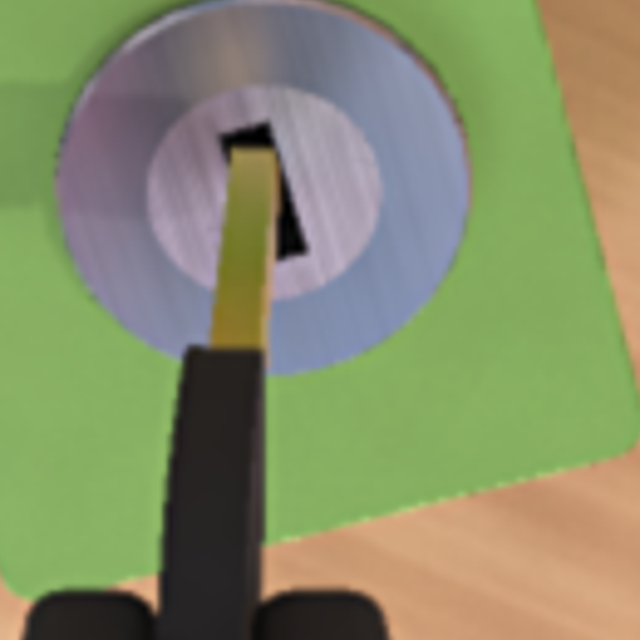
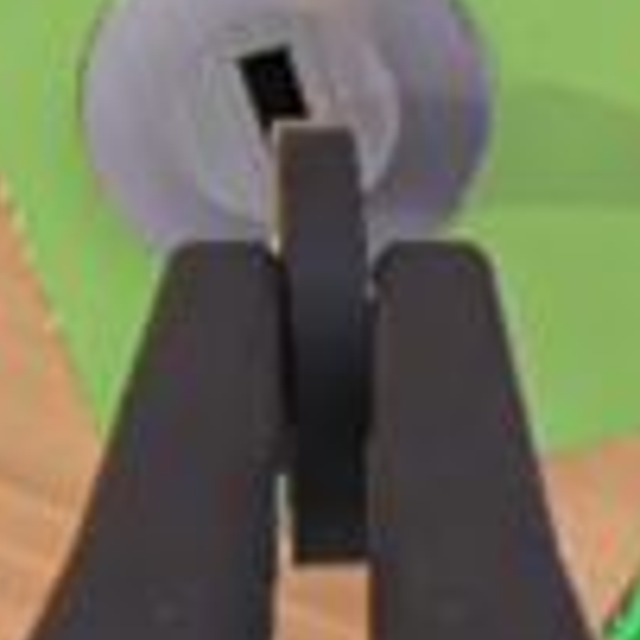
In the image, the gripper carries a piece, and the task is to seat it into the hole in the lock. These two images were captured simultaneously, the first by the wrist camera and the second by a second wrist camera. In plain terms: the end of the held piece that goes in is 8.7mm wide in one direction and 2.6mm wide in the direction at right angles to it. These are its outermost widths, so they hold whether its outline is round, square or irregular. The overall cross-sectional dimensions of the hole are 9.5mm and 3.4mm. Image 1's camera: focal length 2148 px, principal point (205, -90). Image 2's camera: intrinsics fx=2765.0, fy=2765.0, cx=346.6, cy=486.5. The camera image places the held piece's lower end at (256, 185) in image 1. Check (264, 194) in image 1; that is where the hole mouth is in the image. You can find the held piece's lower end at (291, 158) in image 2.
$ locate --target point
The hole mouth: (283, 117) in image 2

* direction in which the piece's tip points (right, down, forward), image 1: [0.07, -0.42, 0.90]
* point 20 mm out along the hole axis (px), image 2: (272, 252)
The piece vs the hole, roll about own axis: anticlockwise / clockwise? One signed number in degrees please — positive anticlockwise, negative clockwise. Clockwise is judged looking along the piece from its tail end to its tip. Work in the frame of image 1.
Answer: -16
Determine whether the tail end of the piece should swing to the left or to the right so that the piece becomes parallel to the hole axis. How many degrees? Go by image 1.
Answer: right, 5°
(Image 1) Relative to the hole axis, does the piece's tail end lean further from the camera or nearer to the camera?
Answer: further
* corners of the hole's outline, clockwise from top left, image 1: (217, 134), (269, 120), (310, 253), (258, 266)
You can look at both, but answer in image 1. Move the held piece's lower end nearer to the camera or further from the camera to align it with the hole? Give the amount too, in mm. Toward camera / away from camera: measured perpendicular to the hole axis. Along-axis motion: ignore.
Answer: further, 2 mm
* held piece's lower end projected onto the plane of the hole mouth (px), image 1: (255, 168)
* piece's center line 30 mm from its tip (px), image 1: (224, 513)
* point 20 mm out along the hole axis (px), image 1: (273, 349)
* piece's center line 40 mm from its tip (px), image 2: (325, 373)
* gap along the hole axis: 2 mm
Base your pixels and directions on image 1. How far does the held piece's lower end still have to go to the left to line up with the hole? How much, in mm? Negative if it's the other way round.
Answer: 0
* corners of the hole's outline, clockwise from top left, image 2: (235, 57), (286, 42), (330, 176), (280, 190)
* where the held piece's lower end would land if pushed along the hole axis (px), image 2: (292, 142)
